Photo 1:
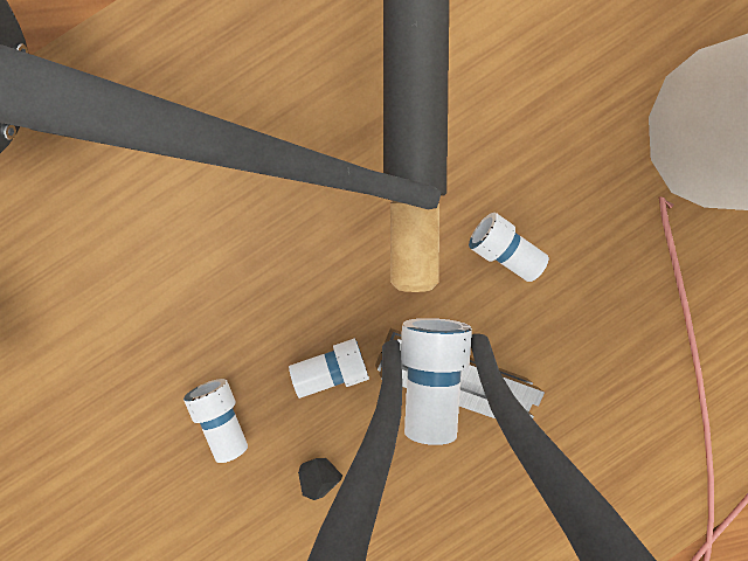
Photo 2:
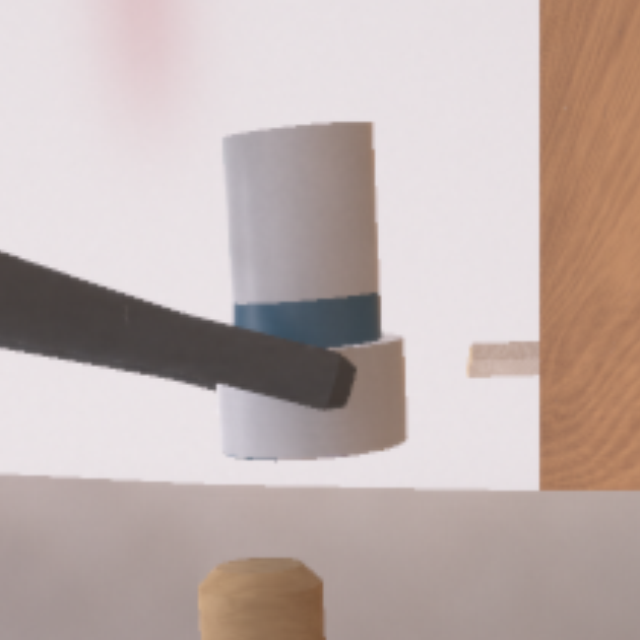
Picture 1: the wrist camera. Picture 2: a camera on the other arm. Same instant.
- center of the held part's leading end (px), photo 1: (436,325)
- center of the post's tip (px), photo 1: (414,289)
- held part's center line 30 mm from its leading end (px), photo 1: (431,424)
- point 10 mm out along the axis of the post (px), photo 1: (414,325)
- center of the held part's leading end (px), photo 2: (313,445)
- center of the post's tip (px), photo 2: (258,565)
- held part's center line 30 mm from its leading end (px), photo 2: (298,160)
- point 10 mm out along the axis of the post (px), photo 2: (252,471)
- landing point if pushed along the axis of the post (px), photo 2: (319,549)
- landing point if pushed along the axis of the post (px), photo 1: (437,285)
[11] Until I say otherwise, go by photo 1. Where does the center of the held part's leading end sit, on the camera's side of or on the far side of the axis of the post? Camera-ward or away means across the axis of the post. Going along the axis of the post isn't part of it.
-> far side
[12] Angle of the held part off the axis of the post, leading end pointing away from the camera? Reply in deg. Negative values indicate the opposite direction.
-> 0.5
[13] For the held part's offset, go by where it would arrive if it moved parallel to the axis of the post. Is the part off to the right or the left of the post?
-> It's off to the right.
